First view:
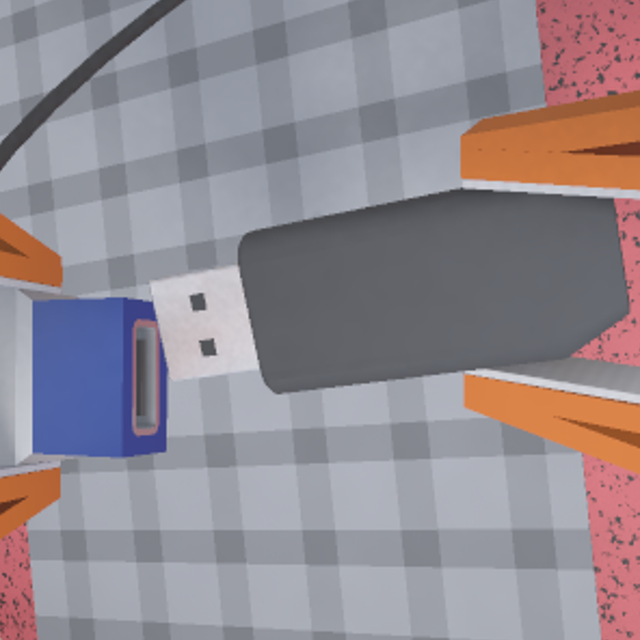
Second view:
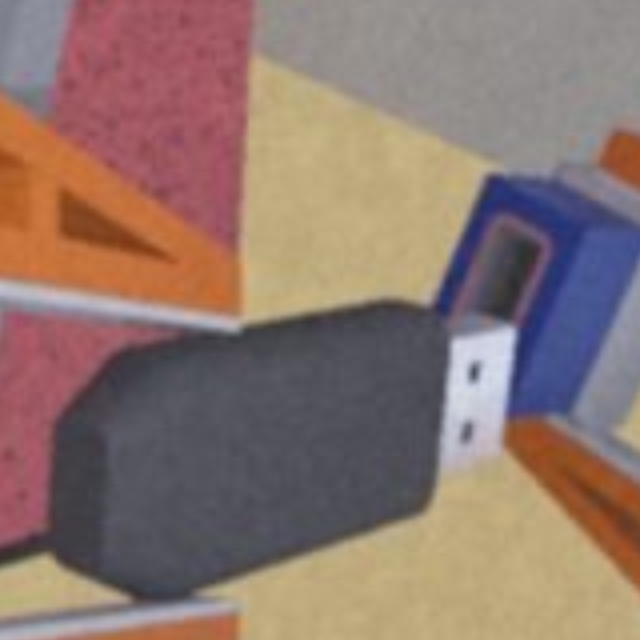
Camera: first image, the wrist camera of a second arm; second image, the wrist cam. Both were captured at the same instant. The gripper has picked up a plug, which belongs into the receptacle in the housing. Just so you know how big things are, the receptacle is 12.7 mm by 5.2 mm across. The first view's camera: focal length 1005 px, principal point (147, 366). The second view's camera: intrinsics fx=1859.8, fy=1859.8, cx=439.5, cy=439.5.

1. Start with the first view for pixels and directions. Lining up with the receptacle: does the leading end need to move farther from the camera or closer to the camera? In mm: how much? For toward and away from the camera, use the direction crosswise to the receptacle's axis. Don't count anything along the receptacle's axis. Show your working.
The first view: leading end at (166, 328), receptacle at (145, 377)
The second view: leading end at (487, 385), receptacle at (495, 295)
Let g be the gap along the axis, d the offset away from the first view's camera, and s the offset downward in the first view
s ≈ -5.9 mm
In the first view it looks 2.4 mm out along the axis: 0.88 g + 0.47 d + 0.01 s = 2.4
In the second view it looks 0.7 mm out along the axis: 0.52 g + 0.77 d - 0.36 s = 0.7
Solving: g = 5.9 mm, d = -5.8 mm
Answer: 5.8 mm farther
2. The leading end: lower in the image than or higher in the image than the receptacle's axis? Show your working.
Leading end at (166, 328), receptacle at (145, 377)
Gap along the axis ≈ 5.9 mm
Pushed straight in, it lands at (122, 329)
Its miss has a component of 48.3 px up in the image
Scale that way ≈ 8.17 px/mm
Offset = 48.3 / 8.17 = 5.9 mm
Answer: Higher
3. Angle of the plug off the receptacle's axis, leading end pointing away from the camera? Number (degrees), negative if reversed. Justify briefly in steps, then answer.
If it were straight, the plug would be seen about 63° from end-on
It's seen about 64° from end-on
Its rear end leans 64 - 63 = 1° farther from the camera, so its leading end points closer to the camera
Answer: -1
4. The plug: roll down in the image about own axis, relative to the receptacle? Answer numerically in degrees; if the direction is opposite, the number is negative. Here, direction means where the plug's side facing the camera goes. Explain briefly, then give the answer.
Across its leading end, its midline runs from (155, 278) to (177, 377)
Matched to the receptacle, that would run from (160, 278) to (172, 379)
So it's rolled about 14° down in the image
Answer: 14
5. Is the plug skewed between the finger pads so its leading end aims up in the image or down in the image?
Down
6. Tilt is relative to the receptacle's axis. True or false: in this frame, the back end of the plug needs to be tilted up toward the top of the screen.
False
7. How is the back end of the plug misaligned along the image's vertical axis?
Tilted up
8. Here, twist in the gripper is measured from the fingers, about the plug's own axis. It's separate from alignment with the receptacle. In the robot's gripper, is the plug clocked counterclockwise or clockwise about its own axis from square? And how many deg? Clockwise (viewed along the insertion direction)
16° clockwise
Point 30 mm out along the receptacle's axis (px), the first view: (385, 378)
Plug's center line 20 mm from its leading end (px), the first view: (331, 301)
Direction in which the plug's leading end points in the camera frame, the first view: [-0.88, 0.13, 0.46]
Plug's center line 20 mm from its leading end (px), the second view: (343, 423)
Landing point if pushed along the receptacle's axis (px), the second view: (521, 382)
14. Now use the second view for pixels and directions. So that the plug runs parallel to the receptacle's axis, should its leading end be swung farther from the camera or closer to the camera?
Farther
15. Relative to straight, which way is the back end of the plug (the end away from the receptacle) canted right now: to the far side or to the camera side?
Far side
